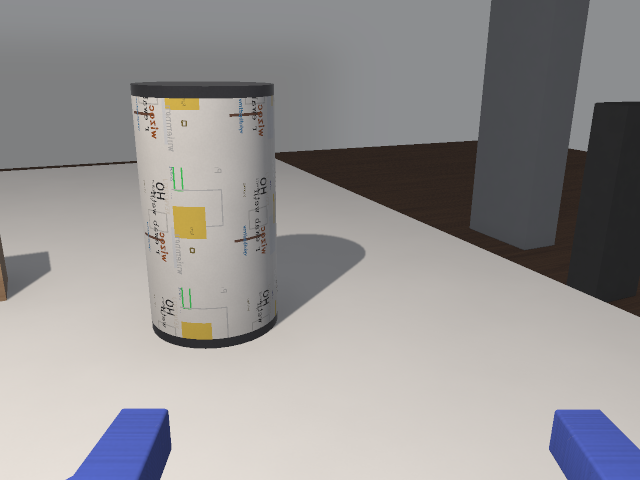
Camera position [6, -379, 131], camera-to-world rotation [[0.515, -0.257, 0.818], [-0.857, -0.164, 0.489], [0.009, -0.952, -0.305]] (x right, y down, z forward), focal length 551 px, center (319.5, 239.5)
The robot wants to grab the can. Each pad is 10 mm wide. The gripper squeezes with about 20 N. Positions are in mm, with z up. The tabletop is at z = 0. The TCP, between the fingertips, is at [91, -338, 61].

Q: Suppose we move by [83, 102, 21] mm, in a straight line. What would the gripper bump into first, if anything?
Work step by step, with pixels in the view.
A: Path of the gripper's tip: [361, 430] to [231, 190]
Height above the table: 61 mm to 82 mm
Nothing is in the way.
Answer: Nothing

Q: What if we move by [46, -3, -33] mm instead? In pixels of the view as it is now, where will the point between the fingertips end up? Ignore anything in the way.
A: [438, 443]

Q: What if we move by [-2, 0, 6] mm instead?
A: [358, 407]
